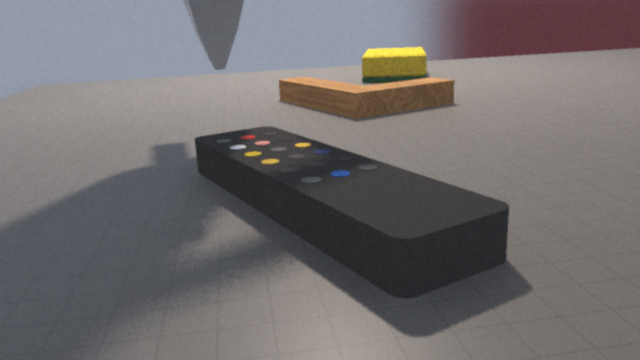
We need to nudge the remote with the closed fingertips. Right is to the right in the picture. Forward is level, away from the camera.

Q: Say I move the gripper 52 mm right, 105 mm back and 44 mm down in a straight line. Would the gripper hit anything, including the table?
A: Yes.
